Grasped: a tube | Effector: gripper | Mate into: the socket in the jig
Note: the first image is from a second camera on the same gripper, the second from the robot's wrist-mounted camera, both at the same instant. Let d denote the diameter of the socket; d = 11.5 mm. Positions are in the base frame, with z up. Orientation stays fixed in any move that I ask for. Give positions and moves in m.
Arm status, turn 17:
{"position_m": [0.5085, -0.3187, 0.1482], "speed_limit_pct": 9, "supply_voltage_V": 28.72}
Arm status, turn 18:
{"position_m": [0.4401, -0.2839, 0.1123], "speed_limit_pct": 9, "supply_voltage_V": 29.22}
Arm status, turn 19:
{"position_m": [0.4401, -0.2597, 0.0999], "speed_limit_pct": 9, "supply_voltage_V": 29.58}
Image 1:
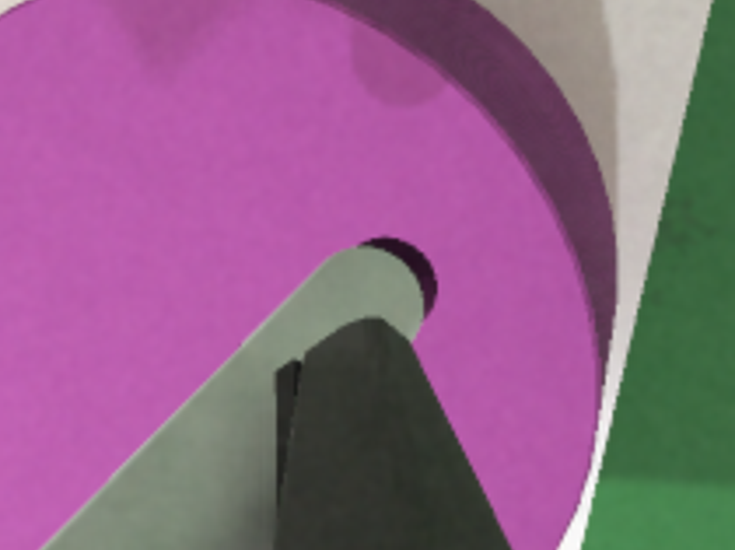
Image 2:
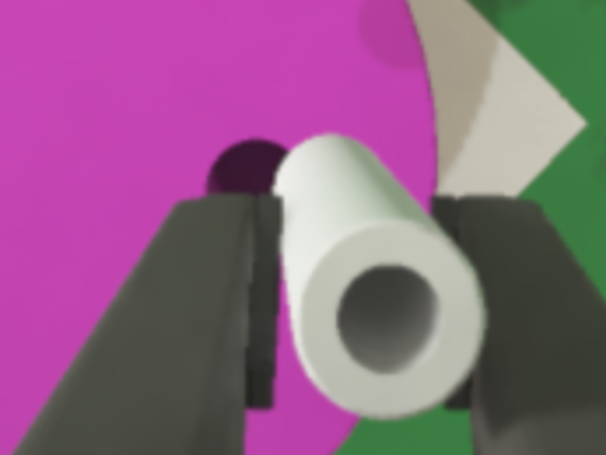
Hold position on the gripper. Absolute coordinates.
[0.4401, -0.2597, 0.0999]
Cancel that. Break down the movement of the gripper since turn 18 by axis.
[0.0000, 0.0242, -0.0124]
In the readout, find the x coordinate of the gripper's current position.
0.4401
